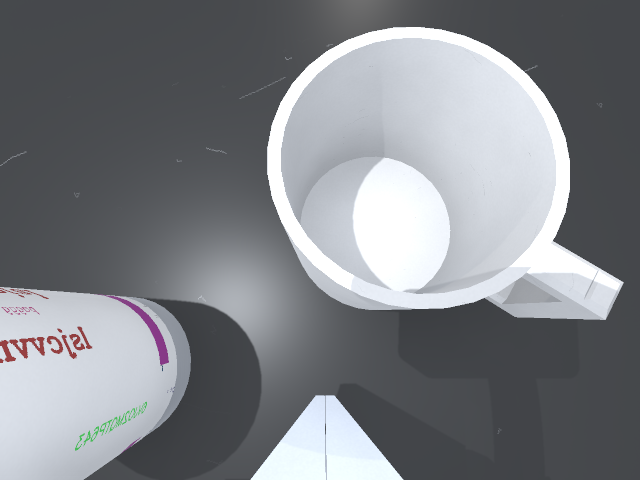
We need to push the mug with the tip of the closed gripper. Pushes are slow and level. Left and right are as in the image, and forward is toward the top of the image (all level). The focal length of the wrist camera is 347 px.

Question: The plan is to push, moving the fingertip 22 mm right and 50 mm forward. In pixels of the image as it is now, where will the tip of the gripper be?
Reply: (382, 263)

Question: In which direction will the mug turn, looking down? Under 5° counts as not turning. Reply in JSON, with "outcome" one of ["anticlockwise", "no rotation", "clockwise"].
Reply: {"outcome": "no rotation"}

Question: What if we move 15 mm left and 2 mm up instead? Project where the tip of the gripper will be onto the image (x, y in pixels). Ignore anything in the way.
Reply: (282, 404)

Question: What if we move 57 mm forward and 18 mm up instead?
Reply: (324, 236)
